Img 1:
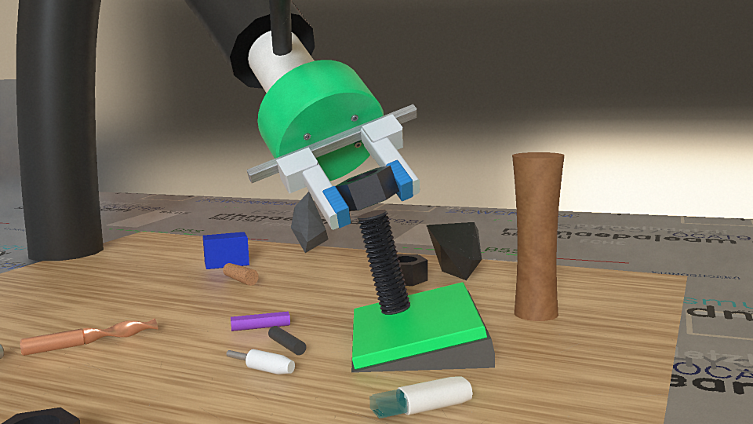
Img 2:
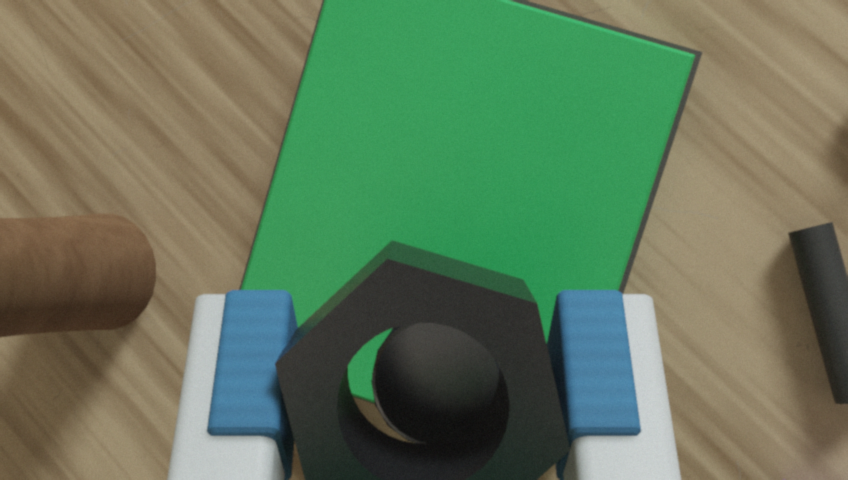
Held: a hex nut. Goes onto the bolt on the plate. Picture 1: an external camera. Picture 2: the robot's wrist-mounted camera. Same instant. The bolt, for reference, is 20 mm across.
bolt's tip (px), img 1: (371, 213)
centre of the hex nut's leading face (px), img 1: (372, 201)
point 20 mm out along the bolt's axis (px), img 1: (364, 183)
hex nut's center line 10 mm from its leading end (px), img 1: (366, 186)
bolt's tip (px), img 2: (436, 382)
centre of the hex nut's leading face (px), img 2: (423, 370)
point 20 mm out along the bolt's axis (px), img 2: (422, 416)
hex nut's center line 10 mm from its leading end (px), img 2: (423, 390)
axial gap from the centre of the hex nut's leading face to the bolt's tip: 8.1 mm
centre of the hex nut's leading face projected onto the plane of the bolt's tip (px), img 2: (429, 359)
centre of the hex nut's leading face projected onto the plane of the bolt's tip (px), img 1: (375, 214)
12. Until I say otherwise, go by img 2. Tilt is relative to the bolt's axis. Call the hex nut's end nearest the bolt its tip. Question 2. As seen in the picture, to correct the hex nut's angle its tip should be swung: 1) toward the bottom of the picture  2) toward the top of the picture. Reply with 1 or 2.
1
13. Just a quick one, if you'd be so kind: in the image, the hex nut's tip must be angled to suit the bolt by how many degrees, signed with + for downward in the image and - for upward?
+4°
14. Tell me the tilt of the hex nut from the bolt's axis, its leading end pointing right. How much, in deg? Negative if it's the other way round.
-6
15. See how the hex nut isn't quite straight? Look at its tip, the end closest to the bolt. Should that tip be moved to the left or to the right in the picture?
Right
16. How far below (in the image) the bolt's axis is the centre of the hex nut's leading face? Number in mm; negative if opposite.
-3.4
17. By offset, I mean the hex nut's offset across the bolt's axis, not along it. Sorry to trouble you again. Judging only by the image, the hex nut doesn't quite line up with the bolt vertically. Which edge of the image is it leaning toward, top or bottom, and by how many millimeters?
Top, 3.4 mm
